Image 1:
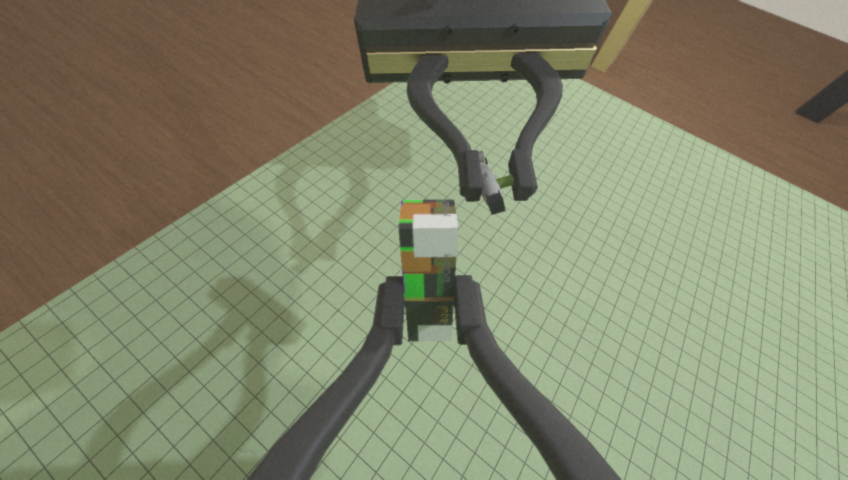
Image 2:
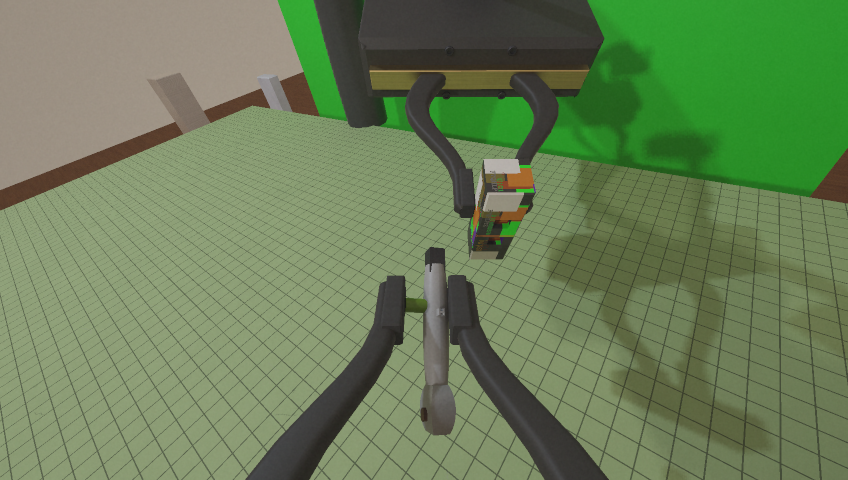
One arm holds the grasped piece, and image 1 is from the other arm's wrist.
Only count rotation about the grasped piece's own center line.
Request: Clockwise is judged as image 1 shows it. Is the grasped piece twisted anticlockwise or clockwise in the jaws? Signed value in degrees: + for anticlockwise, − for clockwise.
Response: 17
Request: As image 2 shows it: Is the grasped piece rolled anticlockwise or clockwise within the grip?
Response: clockwise
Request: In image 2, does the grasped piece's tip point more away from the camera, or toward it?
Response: away
